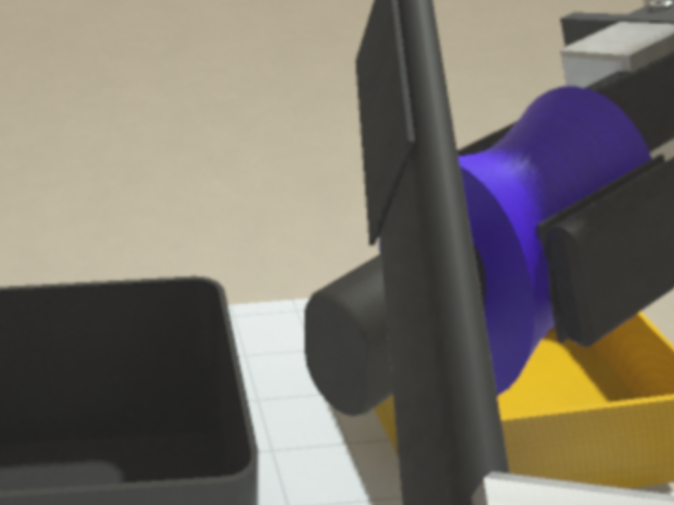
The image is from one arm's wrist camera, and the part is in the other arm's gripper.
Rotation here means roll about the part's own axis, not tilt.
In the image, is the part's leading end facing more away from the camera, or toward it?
toward
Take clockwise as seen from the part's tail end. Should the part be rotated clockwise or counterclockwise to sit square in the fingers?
clockwise
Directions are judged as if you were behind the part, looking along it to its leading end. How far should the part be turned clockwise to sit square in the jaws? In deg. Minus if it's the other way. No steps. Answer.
15
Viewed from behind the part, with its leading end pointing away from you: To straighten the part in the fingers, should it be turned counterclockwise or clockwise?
clockwise
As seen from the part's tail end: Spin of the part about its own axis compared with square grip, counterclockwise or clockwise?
counterclockwise
